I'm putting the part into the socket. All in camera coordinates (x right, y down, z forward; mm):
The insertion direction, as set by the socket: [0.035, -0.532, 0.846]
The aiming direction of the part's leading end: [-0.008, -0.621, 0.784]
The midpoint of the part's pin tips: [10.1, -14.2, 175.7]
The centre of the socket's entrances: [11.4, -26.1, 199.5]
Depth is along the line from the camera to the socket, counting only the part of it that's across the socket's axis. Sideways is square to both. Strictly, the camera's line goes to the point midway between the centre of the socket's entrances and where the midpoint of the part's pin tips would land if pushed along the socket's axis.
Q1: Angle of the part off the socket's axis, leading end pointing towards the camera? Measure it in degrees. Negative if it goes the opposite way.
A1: 6

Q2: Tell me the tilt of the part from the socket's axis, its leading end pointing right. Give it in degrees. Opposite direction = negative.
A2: -2

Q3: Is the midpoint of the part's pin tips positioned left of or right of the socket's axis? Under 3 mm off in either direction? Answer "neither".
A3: neither

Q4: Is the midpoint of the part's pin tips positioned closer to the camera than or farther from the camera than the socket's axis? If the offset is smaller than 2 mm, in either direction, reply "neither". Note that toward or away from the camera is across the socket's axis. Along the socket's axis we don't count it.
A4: closer
